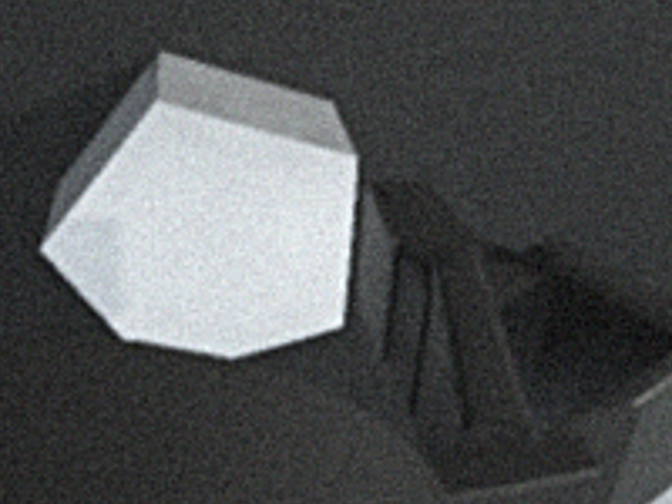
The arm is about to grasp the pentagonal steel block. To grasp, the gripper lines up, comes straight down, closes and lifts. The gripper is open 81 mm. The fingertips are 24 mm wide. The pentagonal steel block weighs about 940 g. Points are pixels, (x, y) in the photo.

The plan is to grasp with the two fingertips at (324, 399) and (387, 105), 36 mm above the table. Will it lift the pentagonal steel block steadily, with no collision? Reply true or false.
false
